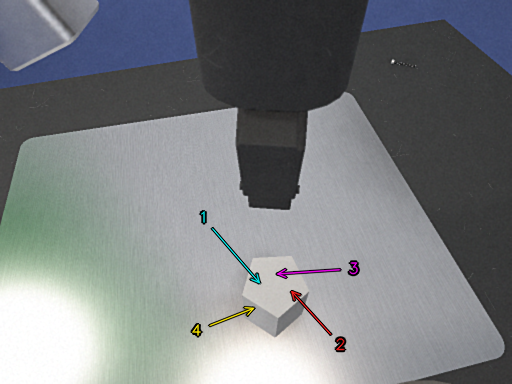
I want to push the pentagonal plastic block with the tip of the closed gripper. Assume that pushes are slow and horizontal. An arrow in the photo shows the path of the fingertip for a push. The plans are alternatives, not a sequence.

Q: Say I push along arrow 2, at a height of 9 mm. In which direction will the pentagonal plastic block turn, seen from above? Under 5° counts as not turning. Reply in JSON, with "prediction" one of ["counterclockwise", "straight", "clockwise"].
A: {"prediction": "counterclockwise"}

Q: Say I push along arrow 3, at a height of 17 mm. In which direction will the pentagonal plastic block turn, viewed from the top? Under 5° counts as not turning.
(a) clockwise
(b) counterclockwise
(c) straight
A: b
